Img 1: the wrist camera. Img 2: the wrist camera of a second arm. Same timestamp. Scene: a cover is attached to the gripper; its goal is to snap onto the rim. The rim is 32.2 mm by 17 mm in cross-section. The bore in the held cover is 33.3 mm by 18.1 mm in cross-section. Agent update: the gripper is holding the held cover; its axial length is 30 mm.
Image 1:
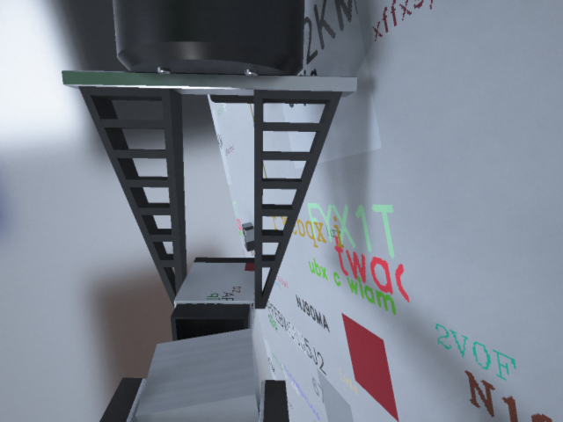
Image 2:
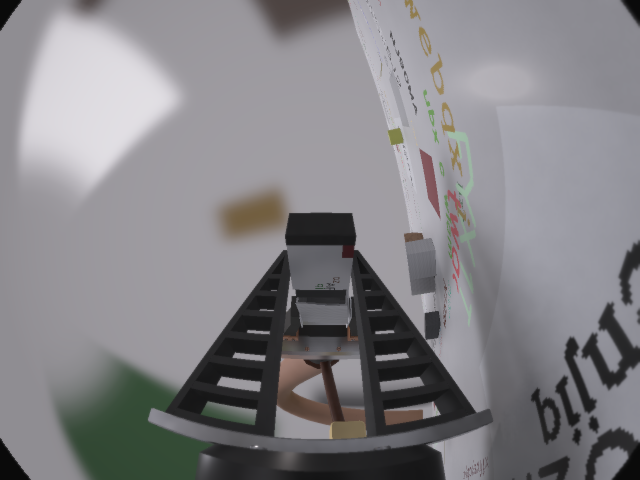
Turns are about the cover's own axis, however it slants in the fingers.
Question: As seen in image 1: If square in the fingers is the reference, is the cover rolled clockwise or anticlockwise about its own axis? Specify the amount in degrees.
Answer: Anticlockwise, 7°
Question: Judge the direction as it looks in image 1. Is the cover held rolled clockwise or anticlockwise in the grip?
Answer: Anticlockwise
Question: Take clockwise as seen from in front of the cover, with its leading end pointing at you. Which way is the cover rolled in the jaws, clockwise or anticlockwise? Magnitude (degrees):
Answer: Clockwise, 7°
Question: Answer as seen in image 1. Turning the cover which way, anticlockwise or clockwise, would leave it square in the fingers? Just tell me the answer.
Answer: Clockwise
